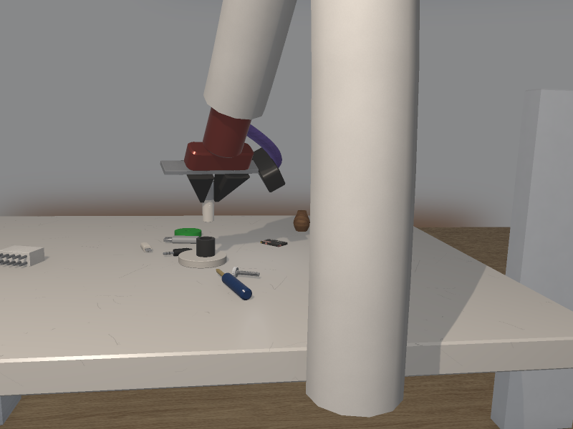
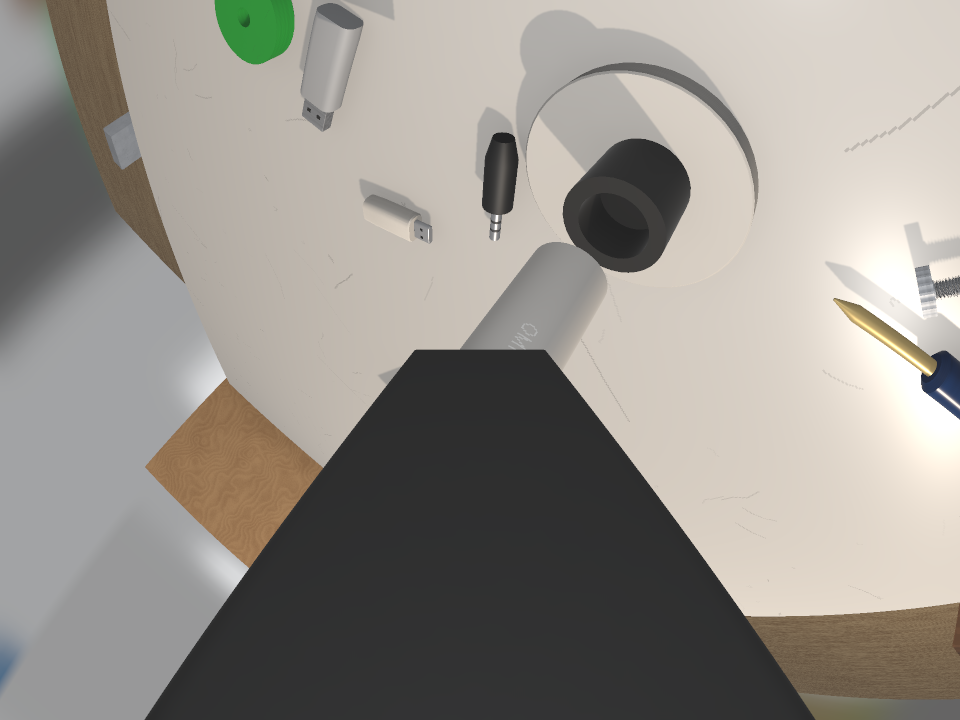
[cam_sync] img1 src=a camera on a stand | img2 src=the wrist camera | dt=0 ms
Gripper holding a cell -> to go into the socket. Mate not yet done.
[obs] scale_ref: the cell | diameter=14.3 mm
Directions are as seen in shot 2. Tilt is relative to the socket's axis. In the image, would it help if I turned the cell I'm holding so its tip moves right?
Yes
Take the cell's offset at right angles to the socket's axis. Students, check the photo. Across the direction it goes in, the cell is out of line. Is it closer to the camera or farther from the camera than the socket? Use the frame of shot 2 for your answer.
Closer
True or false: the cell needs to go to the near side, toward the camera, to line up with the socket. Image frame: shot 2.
False
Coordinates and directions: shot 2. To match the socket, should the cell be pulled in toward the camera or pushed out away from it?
Pushed out
